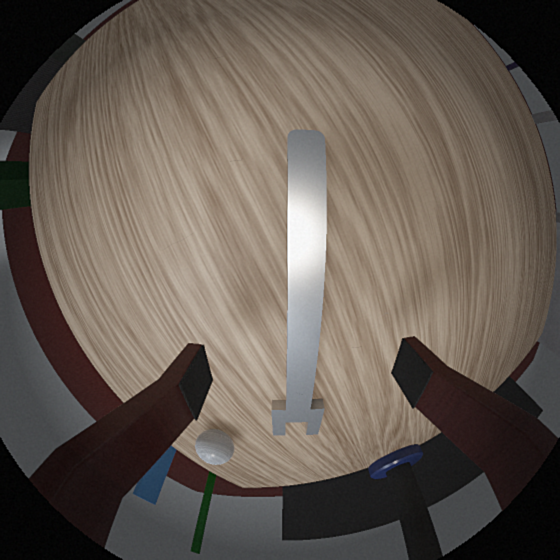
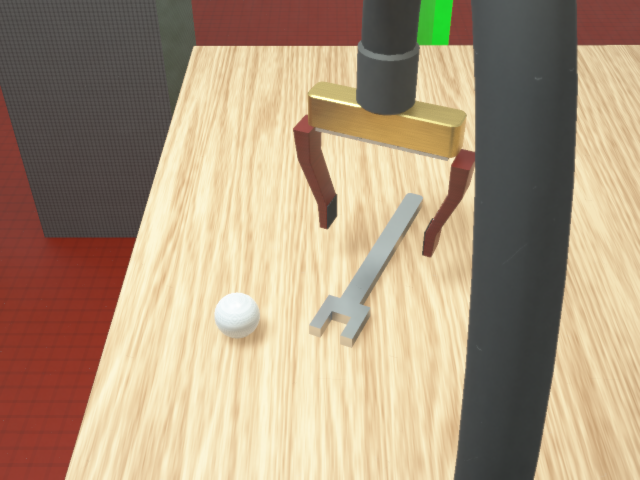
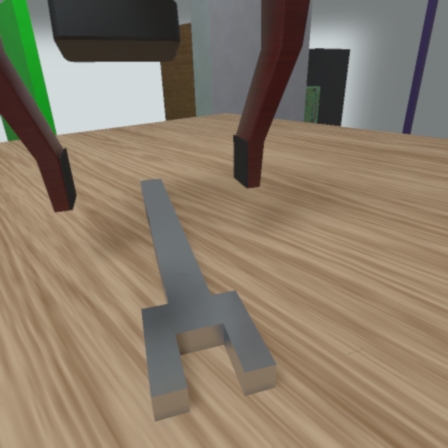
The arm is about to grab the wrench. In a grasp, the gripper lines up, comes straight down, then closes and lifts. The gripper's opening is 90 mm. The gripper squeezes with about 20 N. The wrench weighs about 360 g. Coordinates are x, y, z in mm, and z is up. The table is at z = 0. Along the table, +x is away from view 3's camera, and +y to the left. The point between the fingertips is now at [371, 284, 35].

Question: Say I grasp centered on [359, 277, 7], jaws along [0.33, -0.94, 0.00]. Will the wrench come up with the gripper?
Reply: Yes
